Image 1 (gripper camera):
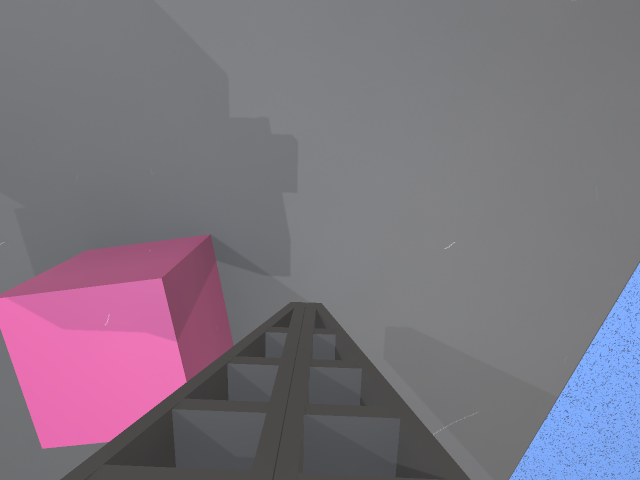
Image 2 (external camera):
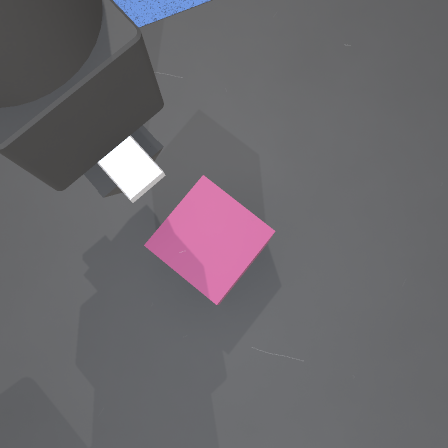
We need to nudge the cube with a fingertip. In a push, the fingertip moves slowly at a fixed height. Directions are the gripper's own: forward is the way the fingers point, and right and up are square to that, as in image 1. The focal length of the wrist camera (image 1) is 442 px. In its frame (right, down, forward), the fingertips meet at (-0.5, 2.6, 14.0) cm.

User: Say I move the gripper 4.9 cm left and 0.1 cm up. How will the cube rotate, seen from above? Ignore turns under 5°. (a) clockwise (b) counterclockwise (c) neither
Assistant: b

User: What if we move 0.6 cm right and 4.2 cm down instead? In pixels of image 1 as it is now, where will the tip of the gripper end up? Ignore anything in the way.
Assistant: (321, 436)
